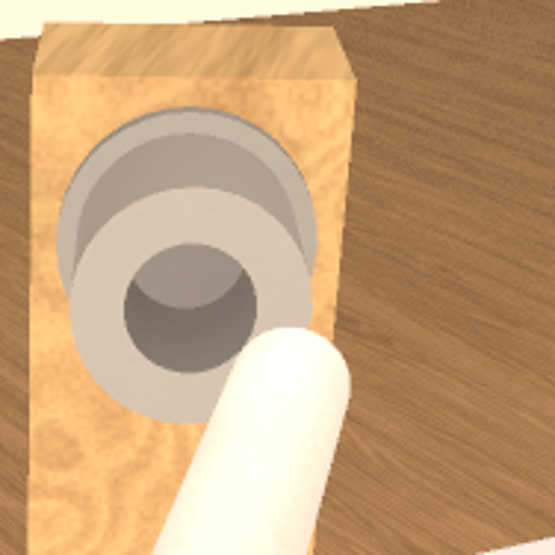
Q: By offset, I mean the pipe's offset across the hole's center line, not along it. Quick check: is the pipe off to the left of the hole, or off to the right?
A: It's off to the right.
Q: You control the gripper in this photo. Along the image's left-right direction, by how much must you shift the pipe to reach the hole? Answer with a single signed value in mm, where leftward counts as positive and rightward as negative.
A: +8 mm
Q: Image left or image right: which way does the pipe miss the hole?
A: Image right
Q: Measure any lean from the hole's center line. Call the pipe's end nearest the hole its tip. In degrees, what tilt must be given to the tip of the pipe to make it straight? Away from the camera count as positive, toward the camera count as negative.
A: -2°
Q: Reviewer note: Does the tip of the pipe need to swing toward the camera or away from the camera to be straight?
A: The tip needs to swing 2° toward the camera.
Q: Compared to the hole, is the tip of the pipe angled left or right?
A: Right.
